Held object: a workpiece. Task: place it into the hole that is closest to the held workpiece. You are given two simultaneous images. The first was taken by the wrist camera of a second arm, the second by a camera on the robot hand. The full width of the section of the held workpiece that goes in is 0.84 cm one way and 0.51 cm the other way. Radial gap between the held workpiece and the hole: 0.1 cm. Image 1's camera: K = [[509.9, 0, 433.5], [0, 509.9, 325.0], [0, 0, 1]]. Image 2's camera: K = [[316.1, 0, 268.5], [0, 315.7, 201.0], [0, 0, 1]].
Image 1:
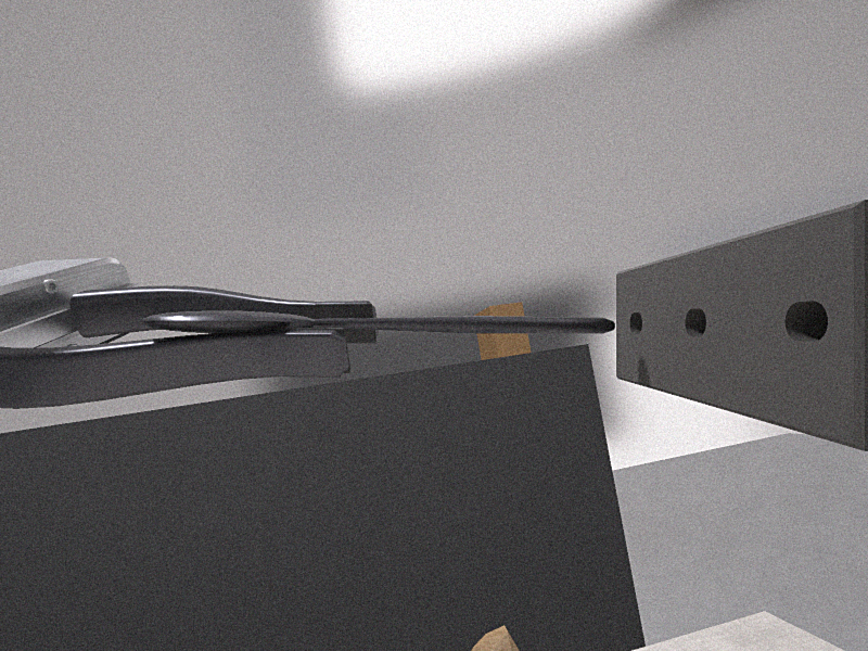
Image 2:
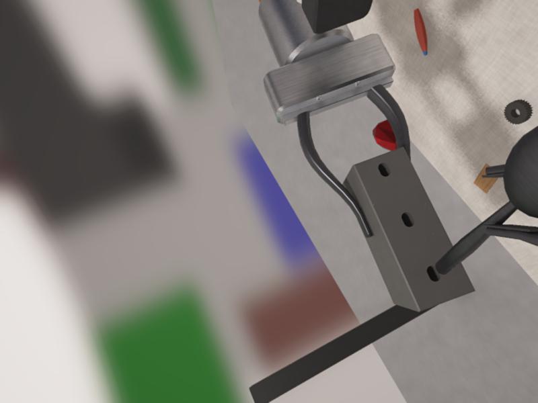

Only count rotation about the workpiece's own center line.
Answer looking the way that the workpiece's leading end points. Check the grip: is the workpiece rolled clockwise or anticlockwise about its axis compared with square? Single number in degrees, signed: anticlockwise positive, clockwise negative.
24
